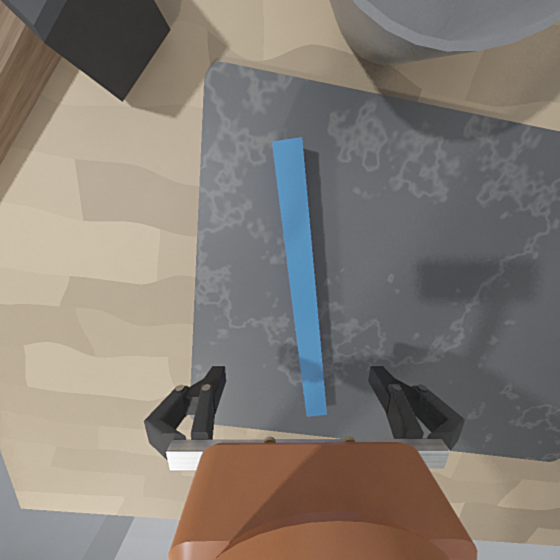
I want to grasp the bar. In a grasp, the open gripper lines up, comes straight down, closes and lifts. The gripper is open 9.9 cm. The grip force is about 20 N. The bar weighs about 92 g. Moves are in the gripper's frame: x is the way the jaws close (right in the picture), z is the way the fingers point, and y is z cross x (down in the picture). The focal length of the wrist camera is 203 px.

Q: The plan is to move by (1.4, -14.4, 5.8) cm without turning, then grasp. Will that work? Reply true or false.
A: true

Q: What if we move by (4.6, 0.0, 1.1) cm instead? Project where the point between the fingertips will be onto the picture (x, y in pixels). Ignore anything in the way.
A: (358, 363)

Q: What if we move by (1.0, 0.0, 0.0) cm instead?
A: (312, 373)

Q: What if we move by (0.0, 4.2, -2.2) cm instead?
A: (298, 452)

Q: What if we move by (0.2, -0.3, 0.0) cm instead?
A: (300, 370)

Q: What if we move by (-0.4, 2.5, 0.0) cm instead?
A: (291, 402)

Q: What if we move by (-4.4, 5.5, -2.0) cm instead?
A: (231, 462)
